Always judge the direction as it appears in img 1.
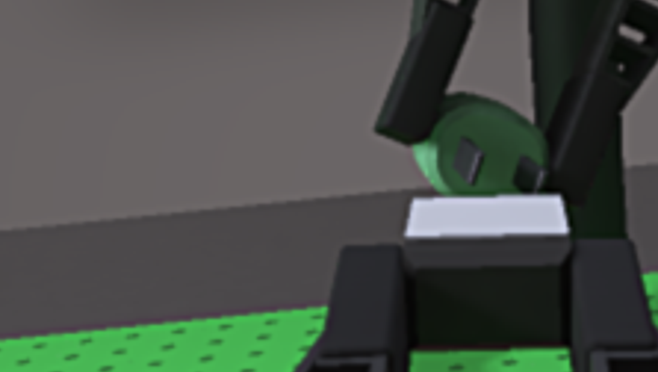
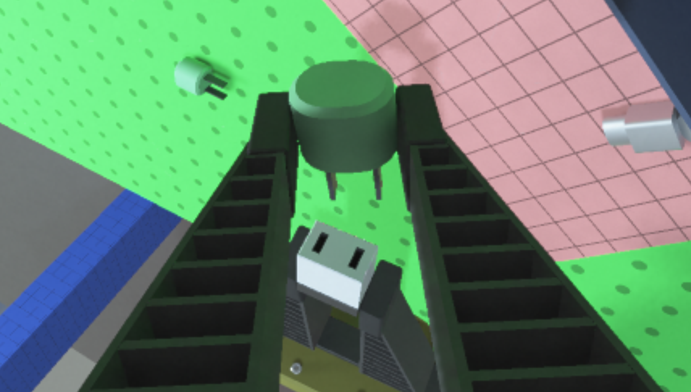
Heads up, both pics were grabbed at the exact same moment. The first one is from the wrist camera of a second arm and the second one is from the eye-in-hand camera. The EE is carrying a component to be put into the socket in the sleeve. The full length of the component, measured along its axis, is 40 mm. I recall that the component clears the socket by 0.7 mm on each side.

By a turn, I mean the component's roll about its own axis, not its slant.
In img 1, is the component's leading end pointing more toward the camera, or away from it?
Toward
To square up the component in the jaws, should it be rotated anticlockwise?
No
